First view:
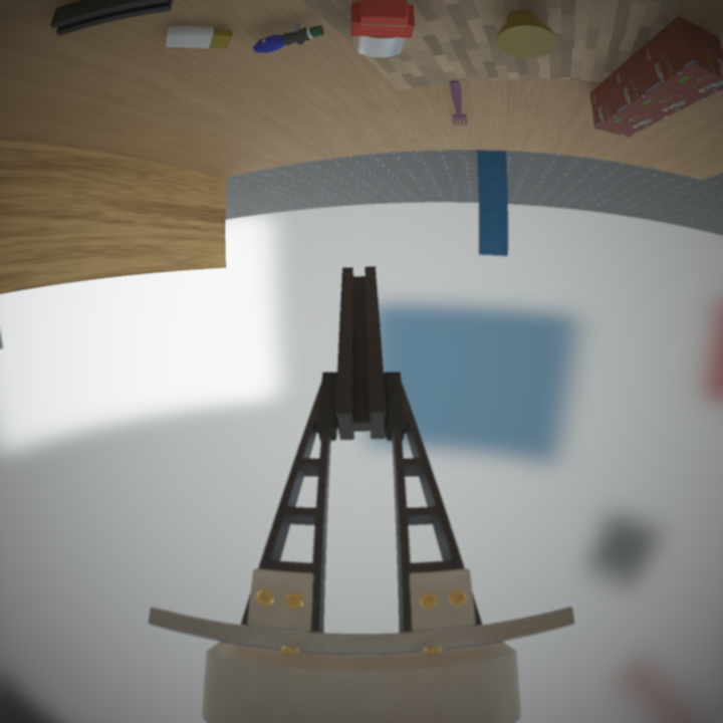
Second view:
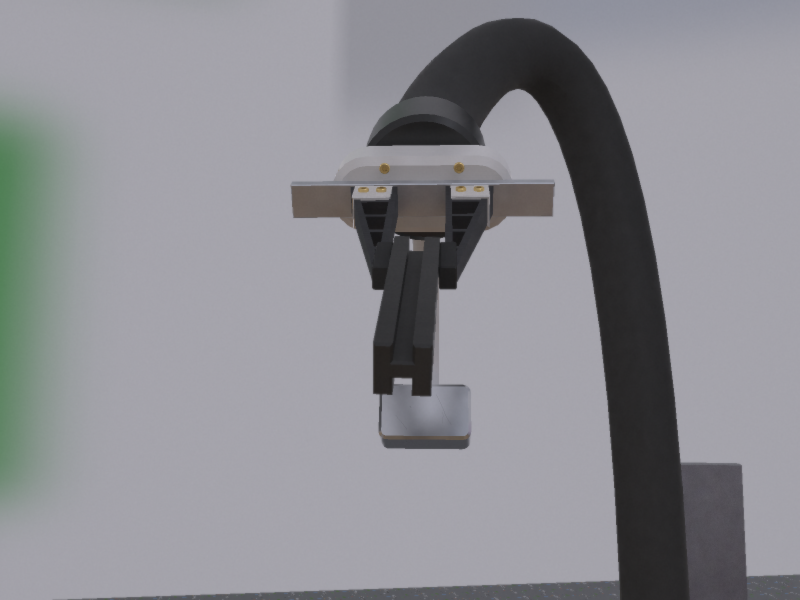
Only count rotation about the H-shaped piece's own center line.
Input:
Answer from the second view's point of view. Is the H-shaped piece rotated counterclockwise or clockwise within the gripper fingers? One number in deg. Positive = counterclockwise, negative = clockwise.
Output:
-2
